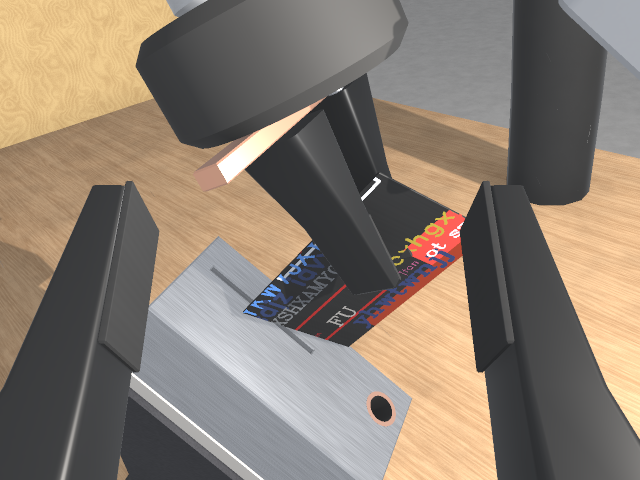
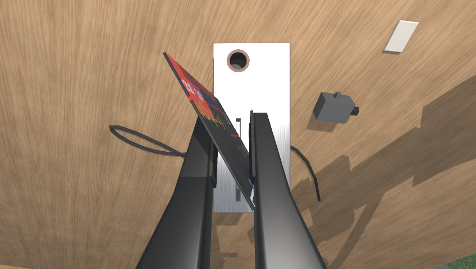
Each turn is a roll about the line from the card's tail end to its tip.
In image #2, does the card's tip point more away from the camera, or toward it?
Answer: away

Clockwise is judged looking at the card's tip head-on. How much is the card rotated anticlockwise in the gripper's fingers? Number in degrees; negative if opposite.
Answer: -30

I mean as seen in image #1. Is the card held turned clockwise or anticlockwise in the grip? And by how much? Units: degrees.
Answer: 30 degrees anticlockwise
